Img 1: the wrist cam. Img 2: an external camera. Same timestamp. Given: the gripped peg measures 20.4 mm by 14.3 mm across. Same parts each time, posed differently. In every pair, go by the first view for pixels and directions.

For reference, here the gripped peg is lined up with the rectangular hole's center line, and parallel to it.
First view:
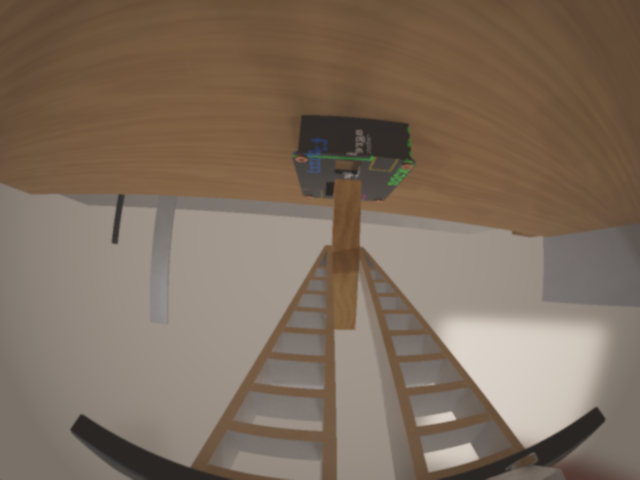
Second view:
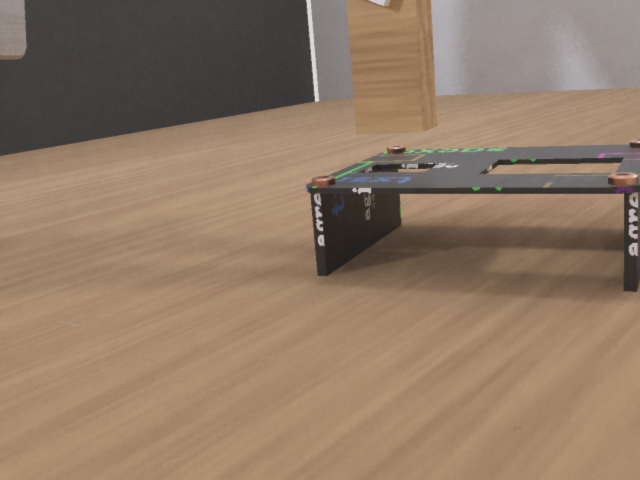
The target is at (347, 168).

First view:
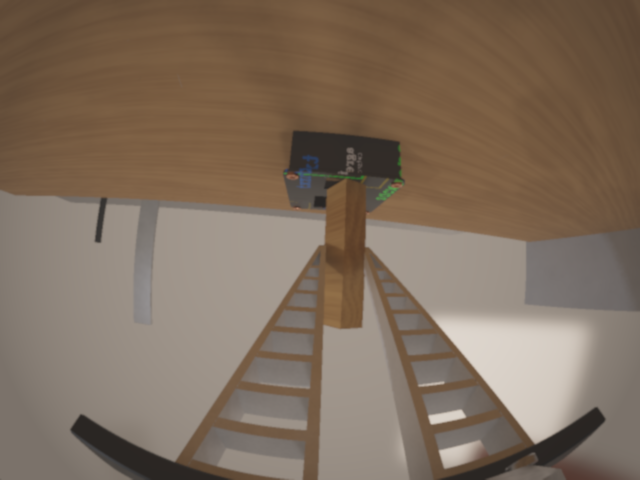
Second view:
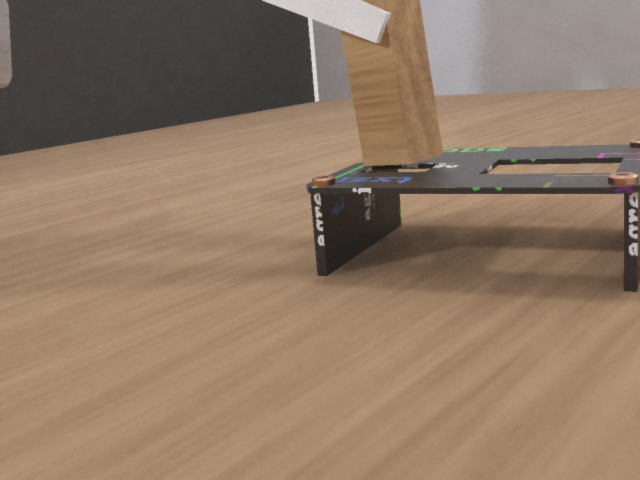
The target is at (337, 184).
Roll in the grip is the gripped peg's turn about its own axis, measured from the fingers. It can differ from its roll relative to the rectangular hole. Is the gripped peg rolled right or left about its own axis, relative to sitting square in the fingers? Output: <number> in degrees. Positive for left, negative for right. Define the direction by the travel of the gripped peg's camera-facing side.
-30
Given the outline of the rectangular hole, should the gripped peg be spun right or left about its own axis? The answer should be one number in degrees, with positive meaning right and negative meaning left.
-26
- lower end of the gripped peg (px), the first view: (346, 187)
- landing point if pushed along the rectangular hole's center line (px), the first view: (346, 185)

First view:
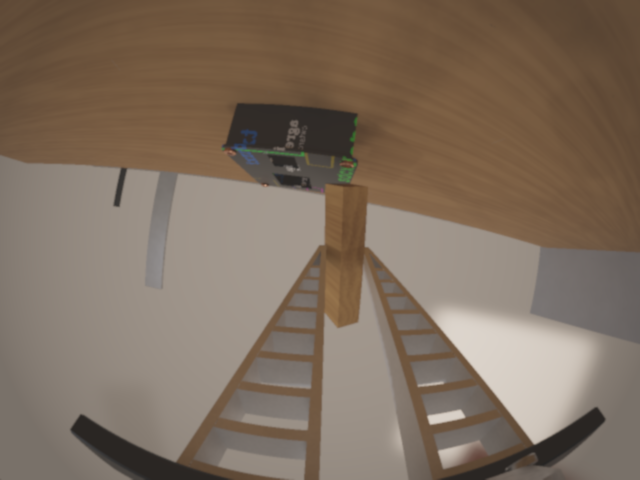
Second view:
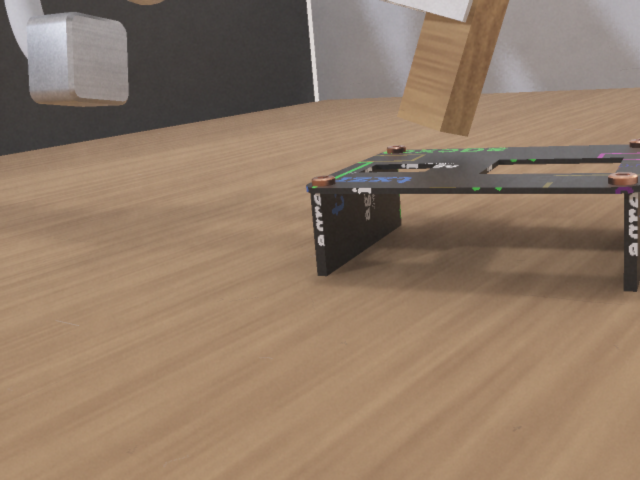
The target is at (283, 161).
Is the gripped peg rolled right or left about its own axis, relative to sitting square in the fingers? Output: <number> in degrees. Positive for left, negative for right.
-25
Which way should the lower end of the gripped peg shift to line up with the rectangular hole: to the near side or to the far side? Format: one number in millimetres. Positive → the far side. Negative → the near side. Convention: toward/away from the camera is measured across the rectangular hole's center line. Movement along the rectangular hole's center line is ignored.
3.3
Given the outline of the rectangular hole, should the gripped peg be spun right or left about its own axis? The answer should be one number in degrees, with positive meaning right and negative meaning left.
-26
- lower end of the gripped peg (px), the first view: (345, 184)
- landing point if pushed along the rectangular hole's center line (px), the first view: (347, 170)

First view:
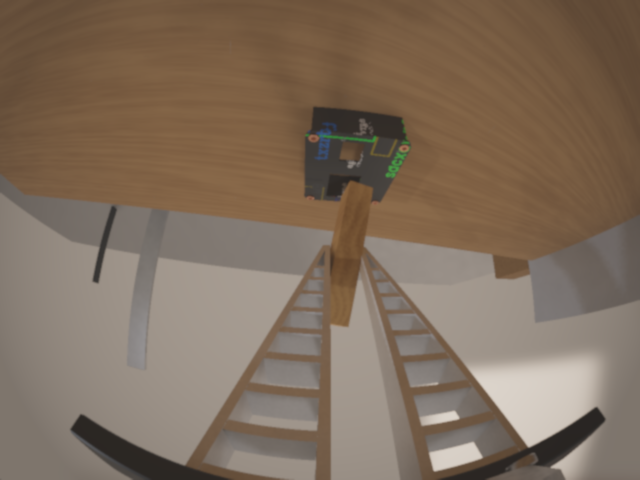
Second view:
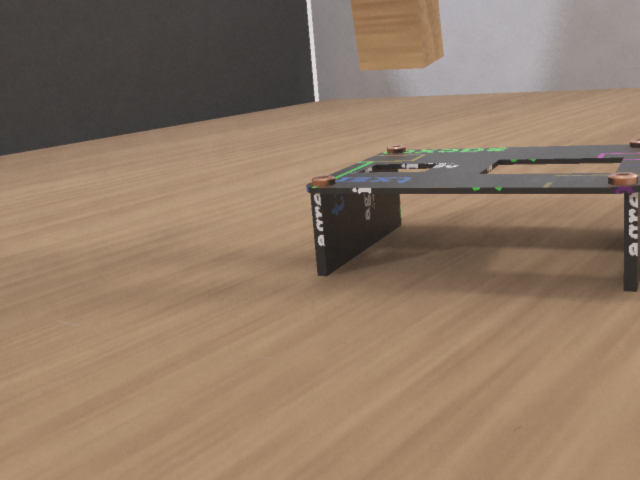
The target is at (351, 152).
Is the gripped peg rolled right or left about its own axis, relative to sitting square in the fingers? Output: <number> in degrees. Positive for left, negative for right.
-11
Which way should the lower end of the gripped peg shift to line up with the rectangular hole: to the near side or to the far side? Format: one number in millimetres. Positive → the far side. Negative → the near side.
-2.4
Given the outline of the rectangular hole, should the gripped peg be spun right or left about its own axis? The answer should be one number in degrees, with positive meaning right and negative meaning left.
-7
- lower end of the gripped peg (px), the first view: (356, 192)
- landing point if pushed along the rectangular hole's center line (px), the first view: (355, 154)

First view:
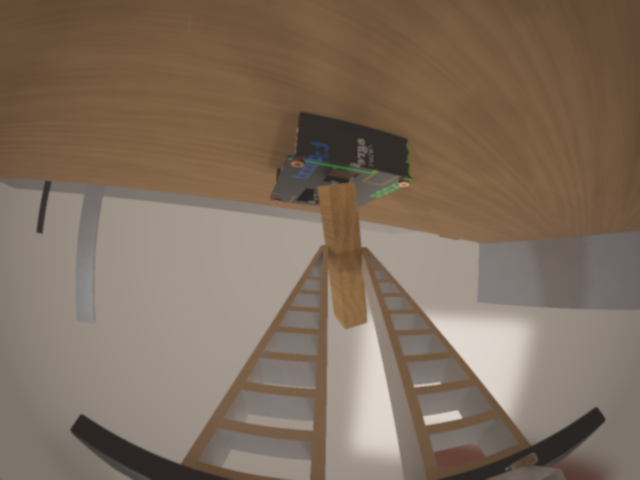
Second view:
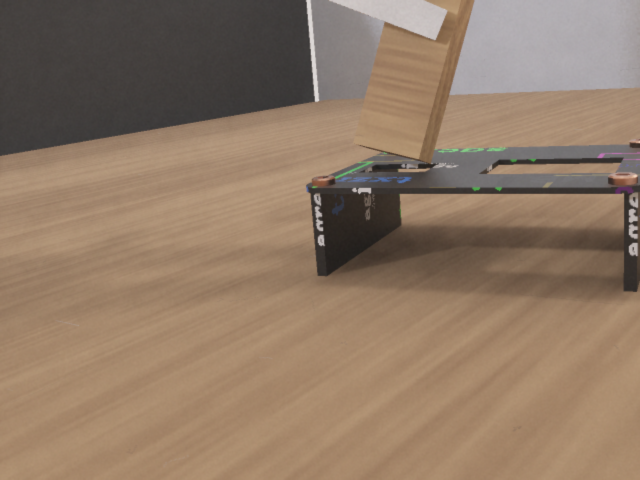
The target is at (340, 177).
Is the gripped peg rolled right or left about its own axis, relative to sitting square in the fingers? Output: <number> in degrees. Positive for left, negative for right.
-17
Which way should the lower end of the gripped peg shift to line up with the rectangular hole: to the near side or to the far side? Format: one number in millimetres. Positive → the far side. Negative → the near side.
1.8
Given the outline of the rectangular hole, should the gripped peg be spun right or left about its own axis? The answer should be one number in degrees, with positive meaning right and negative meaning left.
2
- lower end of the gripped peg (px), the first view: (335, 184)
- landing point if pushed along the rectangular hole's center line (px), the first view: (335, 176)
